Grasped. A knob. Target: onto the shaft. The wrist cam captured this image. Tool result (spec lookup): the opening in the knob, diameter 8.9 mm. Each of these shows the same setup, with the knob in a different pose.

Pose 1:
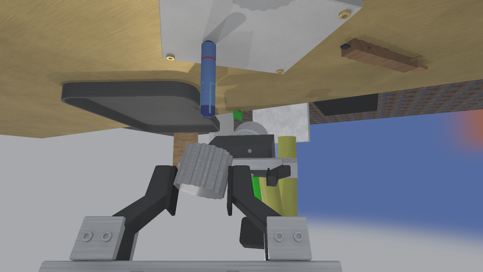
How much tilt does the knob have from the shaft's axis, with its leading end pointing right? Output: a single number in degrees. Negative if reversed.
14

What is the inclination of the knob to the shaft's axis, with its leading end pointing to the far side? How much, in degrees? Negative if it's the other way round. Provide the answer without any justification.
17

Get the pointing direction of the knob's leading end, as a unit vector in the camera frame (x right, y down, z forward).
[0.20, -0.88, 0.44]

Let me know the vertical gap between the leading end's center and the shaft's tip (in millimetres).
20.8 mm

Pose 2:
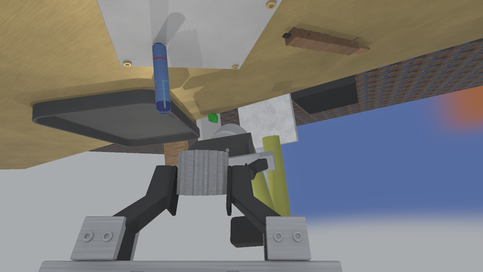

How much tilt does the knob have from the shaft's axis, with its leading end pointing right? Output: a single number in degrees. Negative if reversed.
7

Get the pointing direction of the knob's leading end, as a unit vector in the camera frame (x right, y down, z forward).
[0.00, -0.98, 0.18]

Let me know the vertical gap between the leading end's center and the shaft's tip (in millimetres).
29.5 mm

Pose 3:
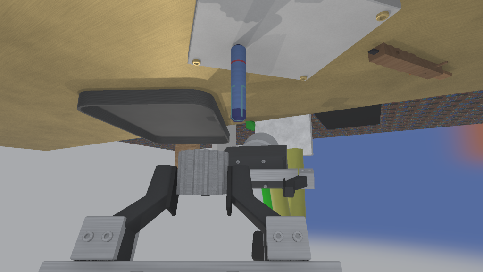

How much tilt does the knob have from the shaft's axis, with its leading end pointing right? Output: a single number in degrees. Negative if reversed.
0

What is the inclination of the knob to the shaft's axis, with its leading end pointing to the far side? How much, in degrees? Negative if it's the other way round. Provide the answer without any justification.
0

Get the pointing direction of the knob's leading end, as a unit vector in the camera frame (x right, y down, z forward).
[0.00, -0.98, 0.21]

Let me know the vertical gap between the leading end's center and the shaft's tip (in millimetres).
17.8 mm

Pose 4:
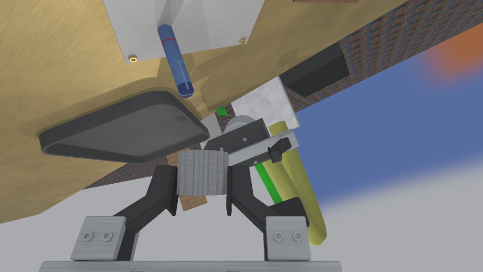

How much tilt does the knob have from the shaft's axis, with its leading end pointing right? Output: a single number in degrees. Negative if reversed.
20

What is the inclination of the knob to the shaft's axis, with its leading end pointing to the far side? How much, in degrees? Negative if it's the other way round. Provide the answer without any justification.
-3

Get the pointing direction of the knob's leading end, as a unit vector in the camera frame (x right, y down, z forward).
[0.00, -0.98, 0.18]

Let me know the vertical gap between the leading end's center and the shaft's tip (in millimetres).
33.7 mm

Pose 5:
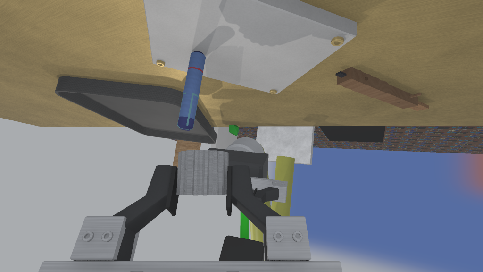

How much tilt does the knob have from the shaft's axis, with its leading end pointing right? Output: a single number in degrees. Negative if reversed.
-7

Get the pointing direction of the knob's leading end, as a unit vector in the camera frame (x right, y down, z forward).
[0.00, -0.98, 0.18]

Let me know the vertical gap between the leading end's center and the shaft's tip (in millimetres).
11.1 mm

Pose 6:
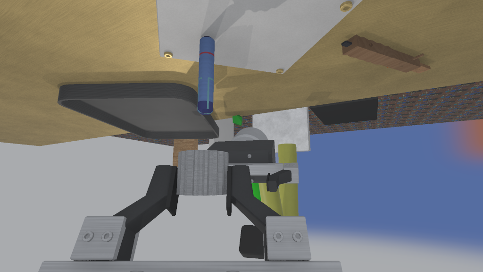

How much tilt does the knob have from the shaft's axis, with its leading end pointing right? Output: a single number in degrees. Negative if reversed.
0

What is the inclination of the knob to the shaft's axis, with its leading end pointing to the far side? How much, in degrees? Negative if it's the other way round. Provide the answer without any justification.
0

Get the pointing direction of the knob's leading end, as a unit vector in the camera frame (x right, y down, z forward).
[0.00, -0.98, 0.18]

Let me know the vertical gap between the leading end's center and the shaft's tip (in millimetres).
21.6 mm

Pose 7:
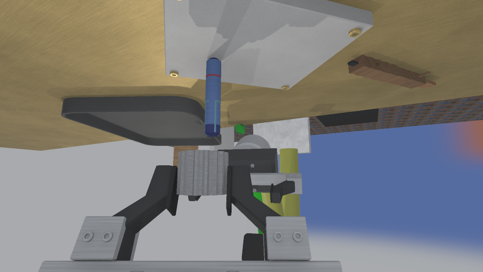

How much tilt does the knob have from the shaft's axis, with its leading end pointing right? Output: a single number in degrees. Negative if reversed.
0

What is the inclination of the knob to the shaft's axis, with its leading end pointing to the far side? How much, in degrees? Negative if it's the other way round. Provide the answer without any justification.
0

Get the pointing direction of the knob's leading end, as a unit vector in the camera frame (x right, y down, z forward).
[0.00, -0.98, 0.18]

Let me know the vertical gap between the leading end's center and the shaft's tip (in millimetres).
9.2 mm
